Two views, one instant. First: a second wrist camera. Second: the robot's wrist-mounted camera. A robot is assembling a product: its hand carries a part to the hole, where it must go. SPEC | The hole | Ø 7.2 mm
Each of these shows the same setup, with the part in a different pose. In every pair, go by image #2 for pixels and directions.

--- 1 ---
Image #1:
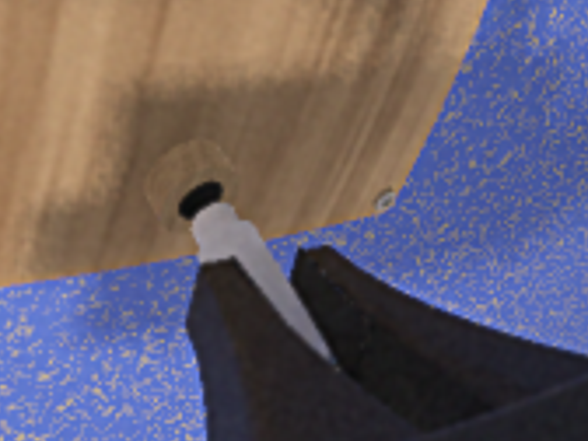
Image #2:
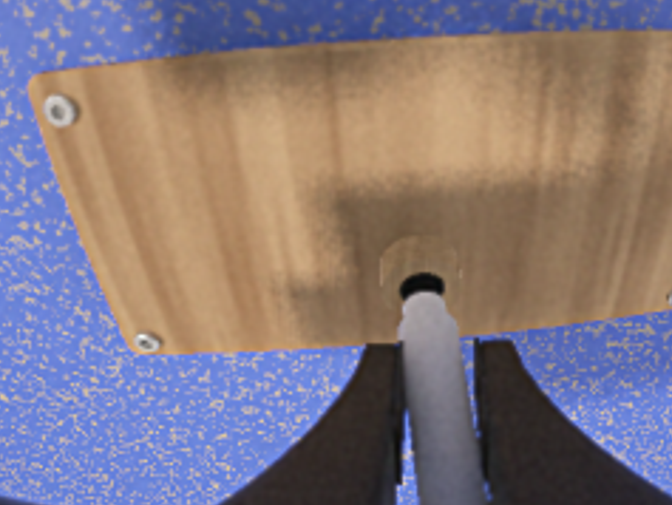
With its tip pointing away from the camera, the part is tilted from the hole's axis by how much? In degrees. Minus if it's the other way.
0
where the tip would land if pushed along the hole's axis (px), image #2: [421, 289]
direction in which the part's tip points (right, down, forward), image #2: [-0.10, -0.56, 0.82]
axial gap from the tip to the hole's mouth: 3.7 mm

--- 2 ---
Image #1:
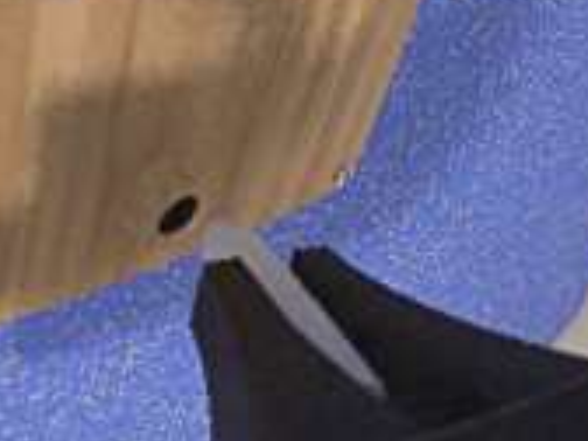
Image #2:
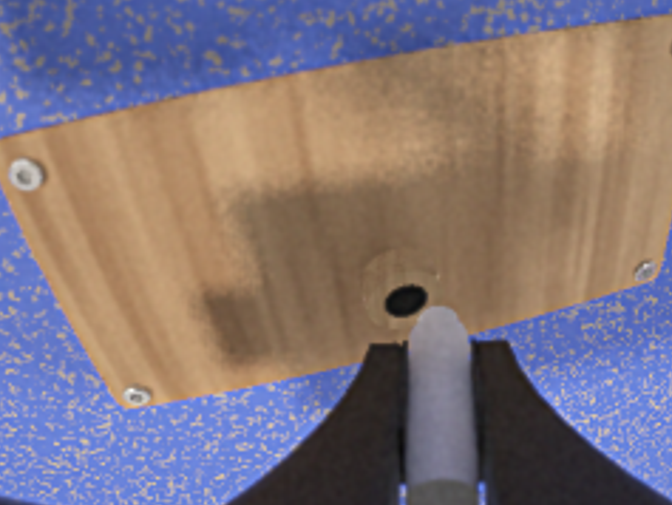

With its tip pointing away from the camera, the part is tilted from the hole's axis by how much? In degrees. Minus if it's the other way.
18
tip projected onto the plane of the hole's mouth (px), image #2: [428, 299]
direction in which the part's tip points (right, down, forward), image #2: [0.02, -0.32, 0.95]
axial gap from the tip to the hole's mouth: 5.7 mm

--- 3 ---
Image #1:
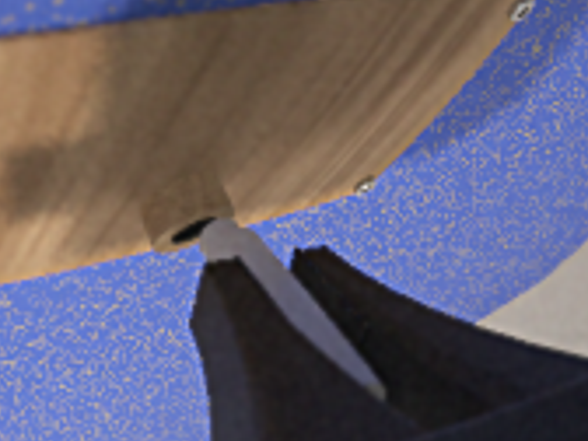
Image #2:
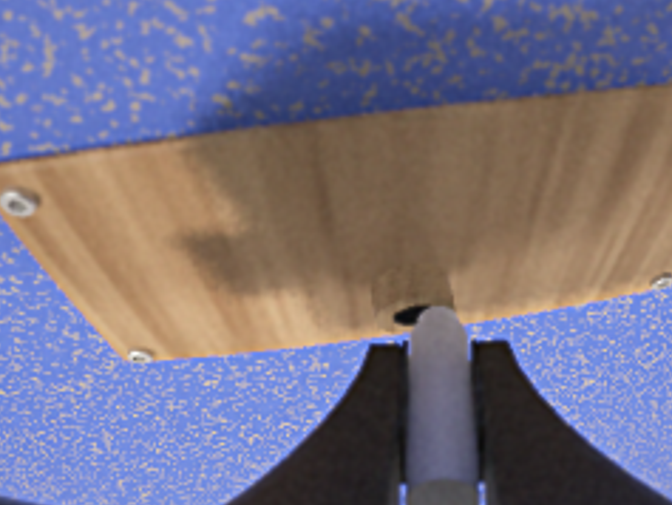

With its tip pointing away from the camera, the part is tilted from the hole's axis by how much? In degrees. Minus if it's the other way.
33
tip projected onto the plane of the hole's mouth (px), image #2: [436, 312]
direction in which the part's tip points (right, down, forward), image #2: [0.02, -0.32, 0.95]
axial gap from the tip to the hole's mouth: 1.9 mm

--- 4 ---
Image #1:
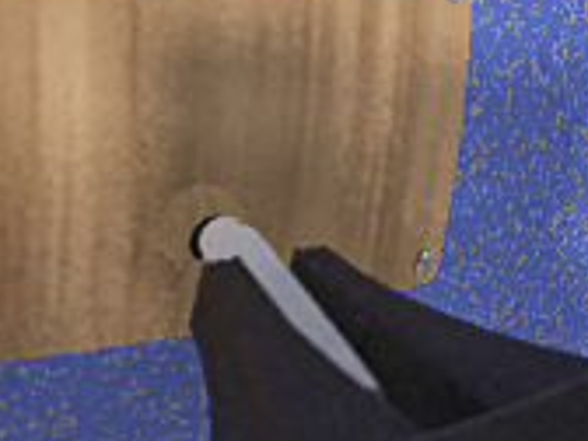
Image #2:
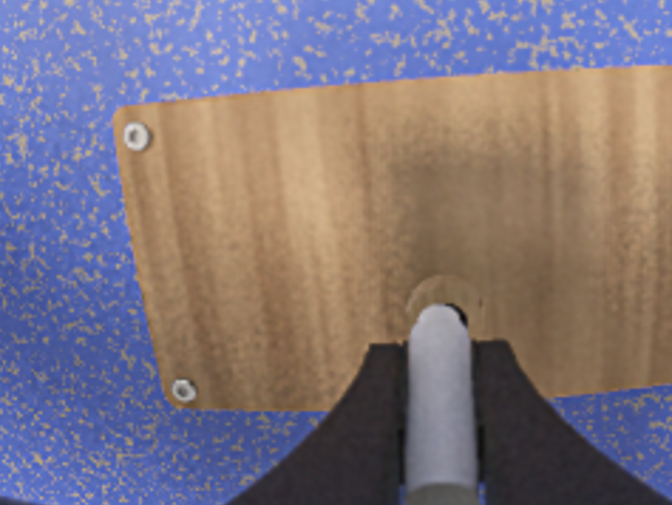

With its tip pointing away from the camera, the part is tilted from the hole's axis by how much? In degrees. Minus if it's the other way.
-9
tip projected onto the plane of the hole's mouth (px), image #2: [438, 311]
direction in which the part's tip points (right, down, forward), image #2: [0.02, -0.34, 0.94]
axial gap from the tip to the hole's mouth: 4.2 mm

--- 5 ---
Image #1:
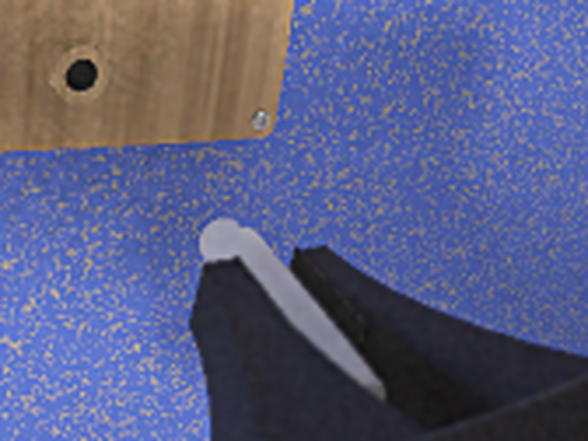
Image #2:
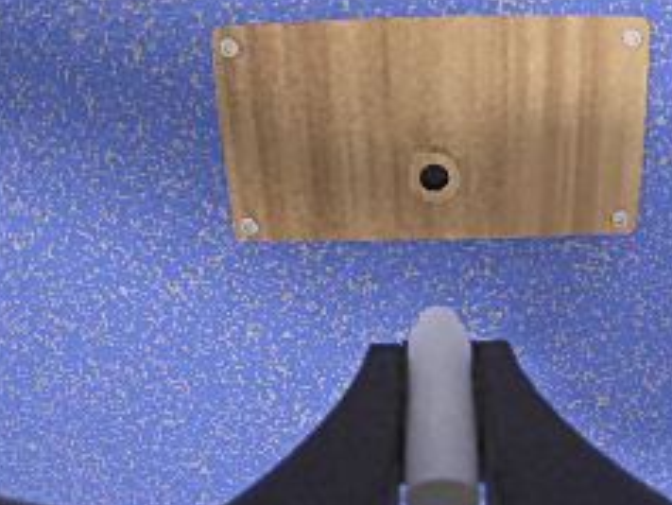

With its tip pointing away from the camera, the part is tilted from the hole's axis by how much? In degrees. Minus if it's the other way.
0
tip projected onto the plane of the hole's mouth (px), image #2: [434, 178]
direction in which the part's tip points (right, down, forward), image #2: [0.02, -0.32, 0.95]
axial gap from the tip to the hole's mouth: 68.2 mm

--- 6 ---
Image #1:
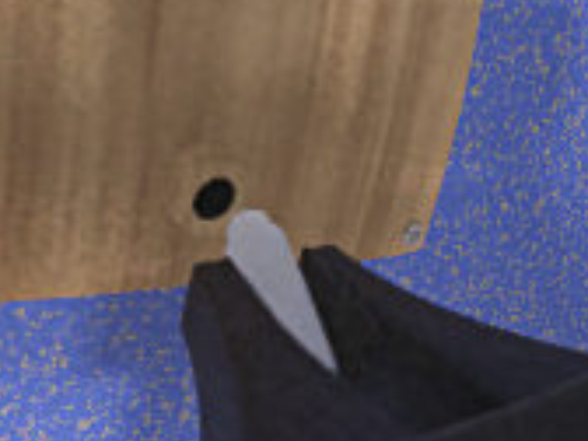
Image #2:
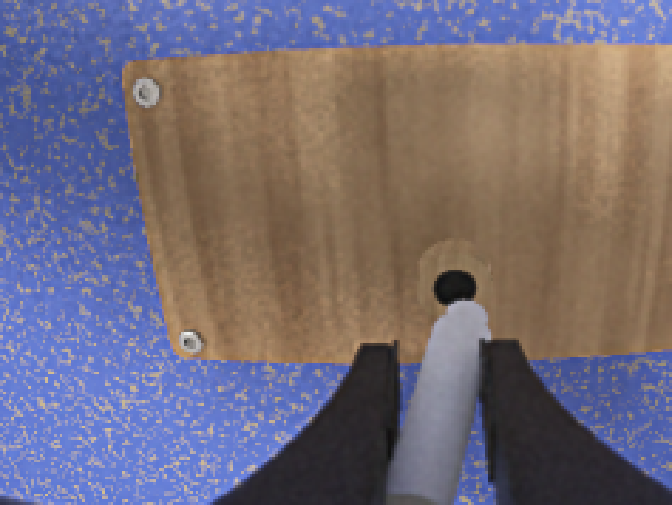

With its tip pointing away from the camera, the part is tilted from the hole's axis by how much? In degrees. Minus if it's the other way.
-5
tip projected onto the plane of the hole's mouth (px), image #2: [463, 289]
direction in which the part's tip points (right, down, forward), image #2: [0.22, -0.42, 0.88]
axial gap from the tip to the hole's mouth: 8.7 mm
